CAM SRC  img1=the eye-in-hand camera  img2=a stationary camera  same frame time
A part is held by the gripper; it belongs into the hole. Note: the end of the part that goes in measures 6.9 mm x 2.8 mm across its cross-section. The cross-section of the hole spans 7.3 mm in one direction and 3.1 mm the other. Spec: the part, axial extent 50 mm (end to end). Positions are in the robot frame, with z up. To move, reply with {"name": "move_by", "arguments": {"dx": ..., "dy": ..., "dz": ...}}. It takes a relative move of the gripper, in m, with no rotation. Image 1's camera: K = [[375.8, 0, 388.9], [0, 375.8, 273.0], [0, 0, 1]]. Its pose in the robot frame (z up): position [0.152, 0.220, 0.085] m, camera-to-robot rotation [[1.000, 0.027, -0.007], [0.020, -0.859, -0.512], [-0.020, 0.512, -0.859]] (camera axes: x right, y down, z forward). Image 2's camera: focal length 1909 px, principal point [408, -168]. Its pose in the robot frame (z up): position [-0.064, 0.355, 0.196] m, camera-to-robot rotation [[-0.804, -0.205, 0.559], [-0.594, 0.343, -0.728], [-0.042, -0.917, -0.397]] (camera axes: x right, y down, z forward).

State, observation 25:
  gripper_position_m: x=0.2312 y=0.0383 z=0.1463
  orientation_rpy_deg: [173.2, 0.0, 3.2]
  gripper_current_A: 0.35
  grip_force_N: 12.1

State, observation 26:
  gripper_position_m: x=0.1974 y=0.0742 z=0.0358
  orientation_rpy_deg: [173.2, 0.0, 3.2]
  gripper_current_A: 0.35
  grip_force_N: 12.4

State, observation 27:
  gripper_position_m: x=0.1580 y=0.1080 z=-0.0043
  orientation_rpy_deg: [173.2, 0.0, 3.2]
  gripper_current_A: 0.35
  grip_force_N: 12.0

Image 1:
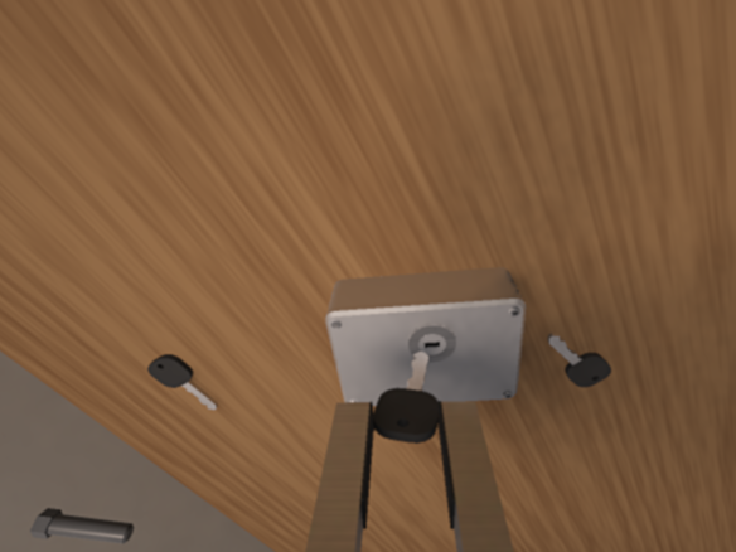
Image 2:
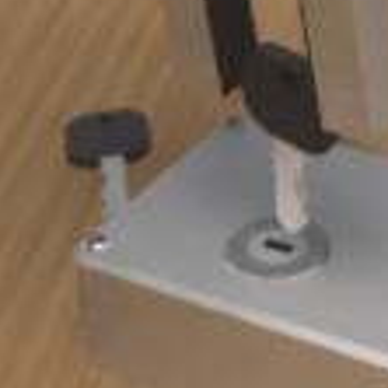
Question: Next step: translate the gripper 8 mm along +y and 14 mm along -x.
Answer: {"name": "move_by", "arguments": {"dx": -0.0140, "dy": 0.0080, "dz": 0.0000}}
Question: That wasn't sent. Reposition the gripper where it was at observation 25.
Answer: {"name": "move_by", "arguments": {"dx": 0.0732, "dy": -0.0697, "dz": 0.1506}}
